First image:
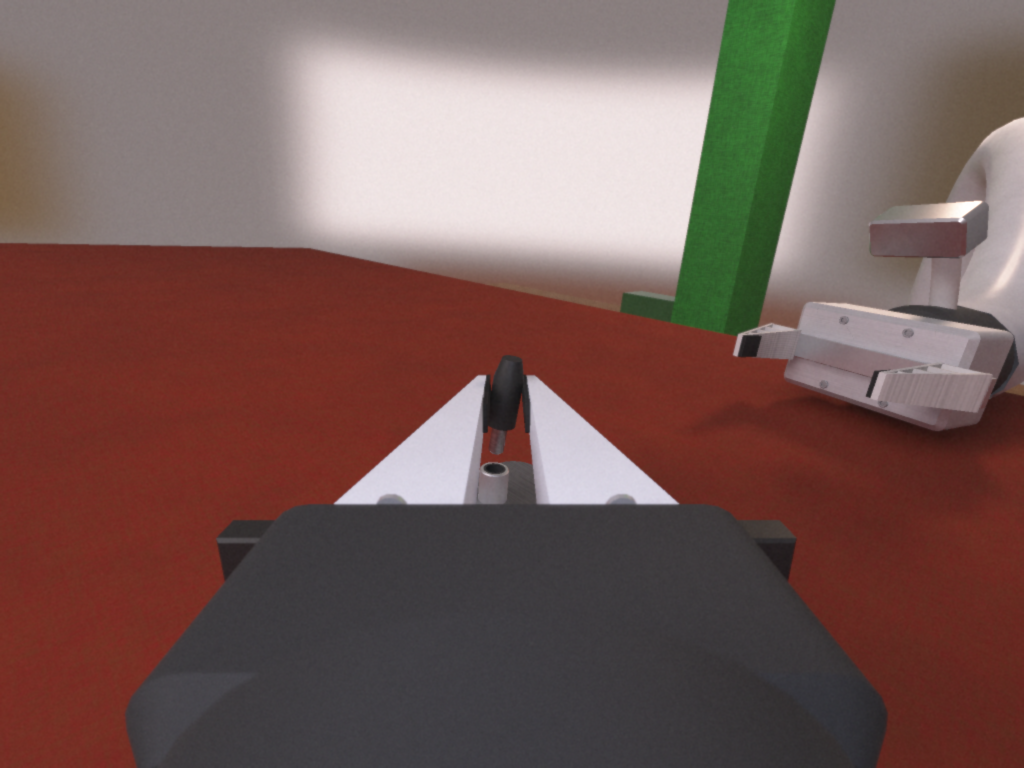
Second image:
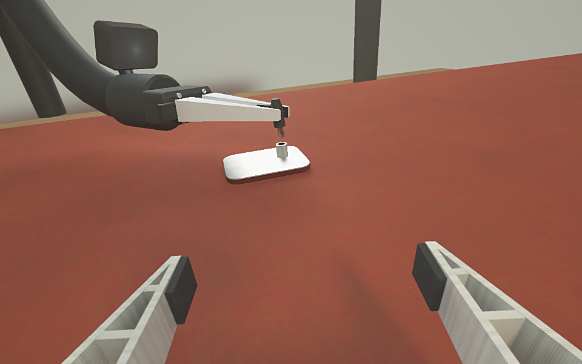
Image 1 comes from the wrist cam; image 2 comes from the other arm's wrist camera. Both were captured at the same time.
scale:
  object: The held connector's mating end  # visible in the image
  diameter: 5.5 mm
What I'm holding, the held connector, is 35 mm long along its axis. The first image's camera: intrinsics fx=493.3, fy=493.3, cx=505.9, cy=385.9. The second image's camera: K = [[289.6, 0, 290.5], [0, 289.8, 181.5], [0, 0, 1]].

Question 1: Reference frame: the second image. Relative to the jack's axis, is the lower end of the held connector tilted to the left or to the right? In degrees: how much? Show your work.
Lower end at (281, 137)
30 mm back along its center line: (276, 104)
If it were straight, that would be at (278, 103)
The difference has a component of 2.8 px to the left
At about 1.17 px/mm, that's 2.8 / 1.17 = 2.4 mm
Its top leans asin(2.4 / 30) = 5° that way, so its lower end points to the right
=> 5° right

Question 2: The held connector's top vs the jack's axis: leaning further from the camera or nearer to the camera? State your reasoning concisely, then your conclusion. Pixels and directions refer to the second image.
If it were straight, the held connector would be seen about 72° from end-on
It's seen about 68° from end-on
Its top leans 72 - 68 = 4° nearer to the camera, so its lower end points further from the camera
=> Nearer

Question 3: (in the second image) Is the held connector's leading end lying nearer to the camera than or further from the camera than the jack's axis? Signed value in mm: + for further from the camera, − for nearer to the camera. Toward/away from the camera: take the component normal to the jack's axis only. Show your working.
The second image: lower end at (281, 137), jack at (281, 143)
The first image: lower end at (495, 451), jack at (494, 468)
Let g be the gap along the axis, d the offset away from the second image's camera, and s the offset to the right in the second image
s ≈ 0.8 mm
In the second image it looks 5.8 mm out along the axis: 0.94 g + 0.33 d = 5.8
In the first image it looks 0.0 mm across the axis (right is positive): -0.87 d - 0.5 s = 0.0
Solving: g = 6.3 mm, d = -0.5 mm
=> -0.5

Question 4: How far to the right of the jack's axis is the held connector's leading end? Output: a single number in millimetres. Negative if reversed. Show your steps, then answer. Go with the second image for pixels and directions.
Lower end at (281, 137), jack at (281, 143)
Gap along the axis ≈ 6.2 mm
Pushed straight in, it lands at (282, 143)
Its miss has a component of 0.9 px to the right
Scale that way ≈ 1.1 px/mm
Offset = 0.9 / 1.1 = 0.8 mm
=> 0.8

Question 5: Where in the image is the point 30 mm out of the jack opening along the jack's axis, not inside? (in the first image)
(500, 389)

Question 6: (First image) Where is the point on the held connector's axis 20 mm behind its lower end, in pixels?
(504, 400)

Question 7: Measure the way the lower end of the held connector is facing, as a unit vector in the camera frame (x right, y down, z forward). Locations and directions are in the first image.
[-0.17, 0.92, 0.35]

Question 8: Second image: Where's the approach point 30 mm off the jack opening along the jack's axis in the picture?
(278, 111)

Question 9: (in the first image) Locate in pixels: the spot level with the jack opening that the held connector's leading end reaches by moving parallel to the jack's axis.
(494, 467)

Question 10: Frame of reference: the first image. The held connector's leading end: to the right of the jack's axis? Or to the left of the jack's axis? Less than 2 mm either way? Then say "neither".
neither
